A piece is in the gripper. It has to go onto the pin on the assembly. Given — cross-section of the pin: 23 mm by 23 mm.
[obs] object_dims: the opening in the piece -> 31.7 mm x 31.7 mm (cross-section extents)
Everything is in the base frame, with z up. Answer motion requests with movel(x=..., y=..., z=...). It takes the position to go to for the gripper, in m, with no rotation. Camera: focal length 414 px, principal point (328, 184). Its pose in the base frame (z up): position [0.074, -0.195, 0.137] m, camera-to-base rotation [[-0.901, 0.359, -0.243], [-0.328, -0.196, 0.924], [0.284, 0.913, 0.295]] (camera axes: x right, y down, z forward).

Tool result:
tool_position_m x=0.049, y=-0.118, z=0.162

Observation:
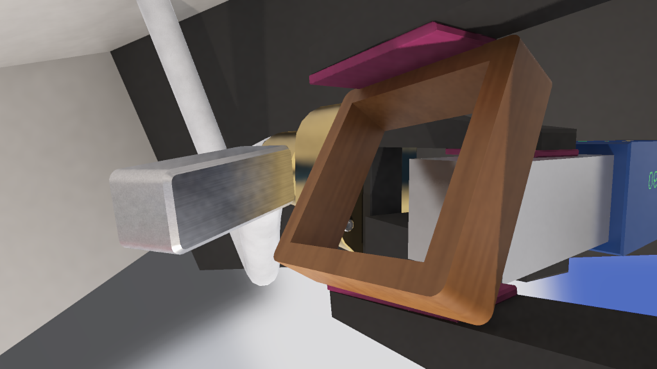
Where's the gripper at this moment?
x=0.049, y=-0.118, z=0.162
